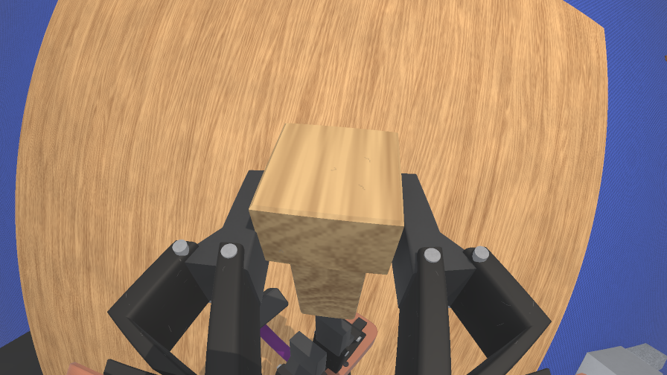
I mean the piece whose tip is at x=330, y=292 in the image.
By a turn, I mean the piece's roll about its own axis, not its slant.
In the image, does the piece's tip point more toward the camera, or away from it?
Away
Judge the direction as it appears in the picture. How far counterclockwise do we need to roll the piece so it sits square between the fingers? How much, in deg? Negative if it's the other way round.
6
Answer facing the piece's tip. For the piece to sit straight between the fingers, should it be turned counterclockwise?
No
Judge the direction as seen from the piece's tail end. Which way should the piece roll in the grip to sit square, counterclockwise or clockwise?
Counterclockwise
